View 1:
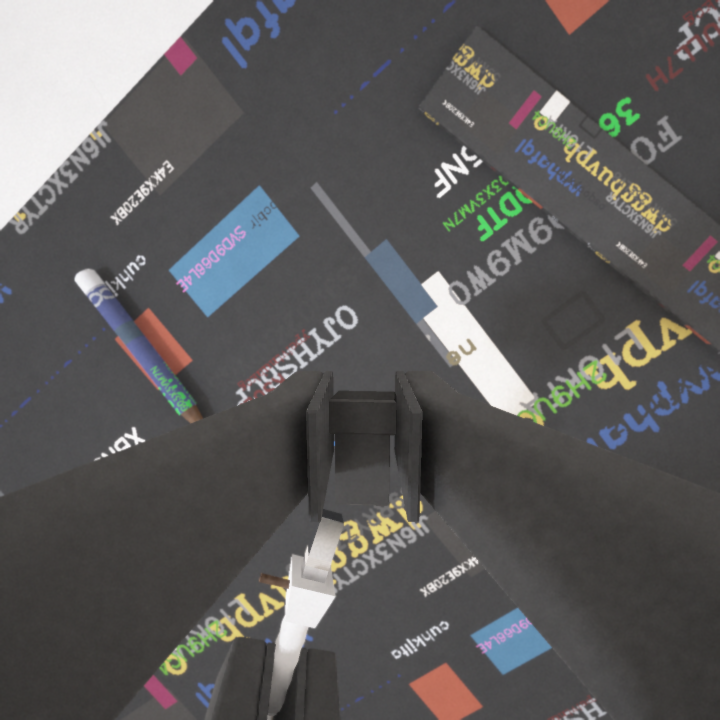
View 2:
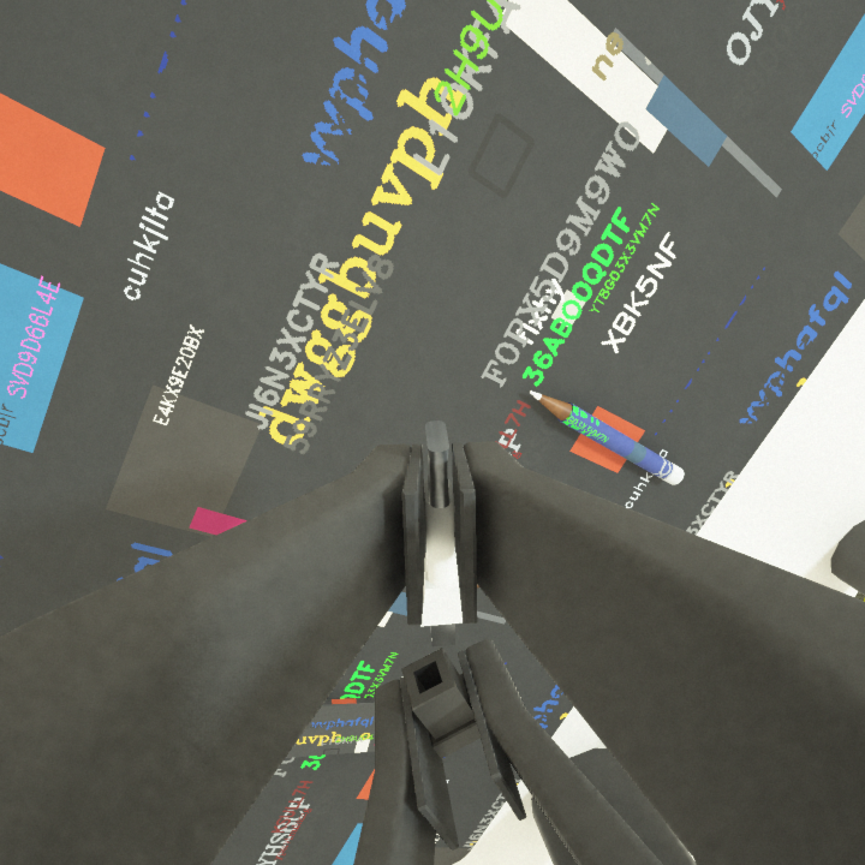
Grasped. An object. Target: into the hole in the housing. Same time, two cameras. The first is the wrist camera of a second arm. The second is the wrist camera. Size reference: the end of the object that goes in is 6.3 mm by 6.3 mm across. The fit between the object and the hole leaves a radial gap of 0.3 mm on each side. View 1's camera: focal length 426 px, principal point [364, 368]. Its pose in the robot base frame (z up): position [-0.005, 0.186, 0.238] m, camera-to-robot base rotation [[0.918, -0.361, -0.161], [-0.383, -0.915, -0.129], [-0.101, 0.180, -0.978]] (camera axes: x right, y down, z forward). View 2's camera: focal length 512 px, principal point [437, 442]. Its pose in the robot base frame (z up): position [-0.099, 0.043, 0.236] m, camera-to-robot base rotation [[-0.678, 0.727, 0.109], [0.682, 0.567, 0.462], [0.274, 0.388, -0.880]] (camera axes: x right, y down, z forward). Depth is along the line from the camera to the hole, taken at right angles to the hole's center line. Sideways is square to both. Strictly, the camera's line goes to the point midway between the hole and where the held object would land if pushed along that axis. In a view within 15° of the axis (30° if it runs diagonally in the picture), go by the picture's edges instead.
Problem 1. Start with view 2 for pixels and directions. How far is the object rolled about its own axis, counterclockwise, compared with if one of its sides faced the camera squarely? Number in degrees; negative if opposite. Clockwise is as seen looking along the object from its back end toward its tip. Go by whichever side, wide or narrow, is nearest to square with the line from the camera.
4
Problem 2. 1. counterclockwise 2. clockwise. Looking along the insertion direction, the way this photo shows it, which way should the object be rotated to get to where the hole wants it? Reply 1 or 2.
1
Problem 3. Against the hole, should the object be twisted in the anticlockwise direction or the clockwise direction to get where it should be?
anticlockwise
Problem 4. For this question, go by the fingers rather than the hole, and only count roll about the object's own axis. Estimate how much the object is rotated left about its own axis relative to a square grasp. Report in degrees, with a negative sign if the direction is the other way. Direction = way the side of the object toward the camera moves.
-4
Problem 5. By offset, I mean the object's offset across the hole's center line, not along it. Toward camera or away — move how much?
2 mm toward the camera.
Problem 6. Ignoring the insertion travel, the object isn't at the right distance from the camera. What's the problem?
It's too far from the camera.
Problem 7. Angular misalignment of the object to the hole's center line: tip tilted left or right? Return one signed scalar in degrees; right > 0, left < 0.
-16
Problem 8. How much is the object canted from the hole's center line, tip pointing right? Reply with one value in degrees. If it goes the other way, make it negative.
-16
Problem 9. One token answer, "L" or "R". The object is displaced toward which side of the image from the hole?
R
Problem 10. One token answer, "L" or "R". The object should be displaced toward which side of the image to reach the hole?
L
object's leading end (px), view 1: [332, 515]
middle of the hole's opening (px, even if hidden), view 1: [363, 495]
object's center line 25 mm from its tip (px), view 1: [302, 603]
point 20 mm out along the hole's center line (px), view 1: [362, 570]
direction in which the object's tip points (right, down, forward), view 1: [0.32, -0.95, -0.01]
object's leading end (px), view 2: [442, 635]
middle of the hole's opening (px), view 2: [427, 677]
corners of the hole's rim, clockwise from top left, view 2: [413, 672], [435, 660], [442, 682], [419, 694]
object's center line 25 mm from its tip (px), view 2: [441, 575]
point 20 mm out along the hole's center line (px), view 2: [399, 637]
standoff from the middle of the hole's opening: 7 mm
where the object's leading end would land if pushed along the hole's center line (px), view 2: [451, 650]
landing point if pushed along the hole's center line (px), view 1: [332, 488]
